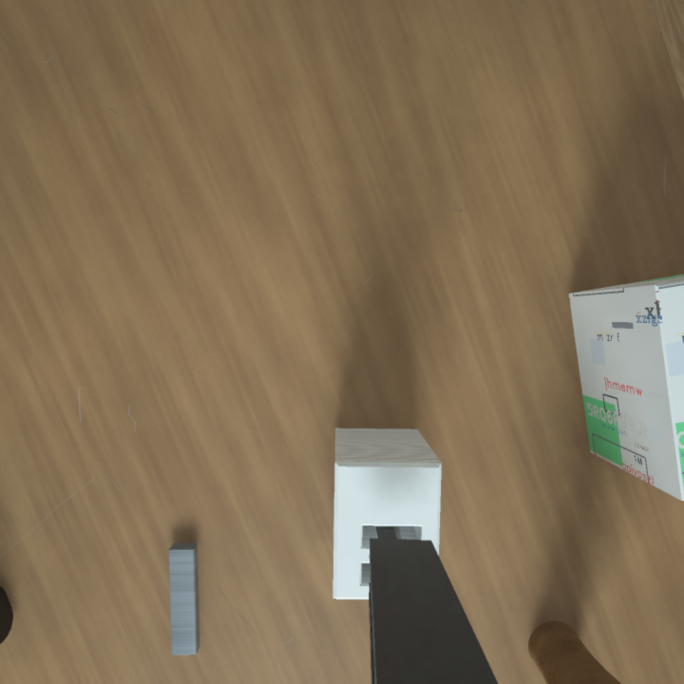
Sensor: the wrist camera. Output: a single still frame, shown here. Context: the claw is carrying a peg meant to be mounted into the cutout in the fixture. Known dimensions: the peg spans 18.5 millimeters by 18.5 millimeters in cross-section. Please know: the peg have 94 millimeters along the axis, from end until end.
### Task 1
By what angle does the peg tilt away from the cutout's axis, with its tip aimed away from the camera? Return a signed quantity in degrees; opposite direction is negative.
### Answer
10
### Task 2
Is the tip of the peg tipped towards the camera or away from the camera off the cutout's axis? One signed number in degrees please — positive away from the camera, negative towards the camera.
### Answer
10
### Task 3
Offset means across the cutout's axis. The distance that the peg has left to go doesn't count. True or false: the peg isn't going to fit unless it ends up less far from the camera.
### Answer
False
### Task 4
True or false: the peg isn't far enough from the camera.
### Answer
True
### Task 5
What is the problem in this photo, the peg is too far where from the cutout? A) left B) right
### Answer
B
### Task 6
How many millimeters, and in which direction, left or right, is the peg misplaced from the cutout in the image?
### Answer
1 mm, right
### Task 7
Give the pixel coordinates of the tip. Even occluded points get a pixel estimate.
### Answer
(399, 570)
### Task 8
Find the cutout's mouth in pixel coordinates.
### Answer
(391, 555)
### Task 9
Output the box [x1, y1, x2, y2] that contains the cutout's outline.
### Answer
[361, 526, 422, 584]
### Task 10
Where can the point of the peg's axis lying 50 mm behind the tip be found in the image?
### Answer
(421, 670)
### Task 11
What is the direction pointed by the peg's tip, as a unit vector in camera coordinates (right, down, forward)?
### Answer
[0.04, 0.11, 0.99]
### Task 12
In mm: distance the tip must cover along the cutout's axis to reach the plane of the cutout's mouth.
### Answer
15 mm
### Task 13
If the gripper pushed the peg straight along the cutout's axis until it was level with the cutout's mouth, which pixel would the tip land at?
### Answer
(393, 545)
